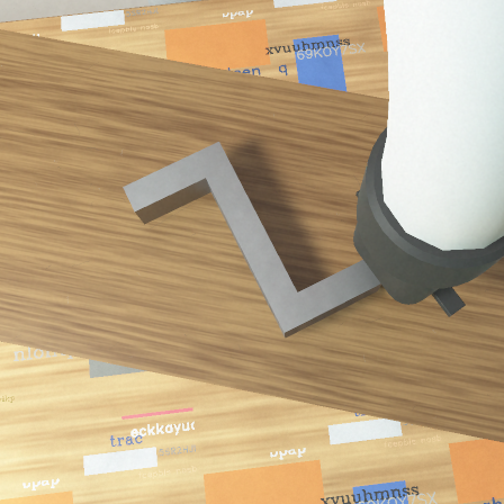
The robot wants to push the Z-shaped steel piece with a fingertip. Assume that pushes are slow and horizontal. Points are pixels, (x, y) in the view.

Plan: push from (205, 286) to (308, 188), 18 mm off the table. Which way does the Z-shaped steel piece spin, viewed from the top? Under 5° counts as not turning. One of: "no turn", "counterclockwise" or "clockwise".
counterclockwise
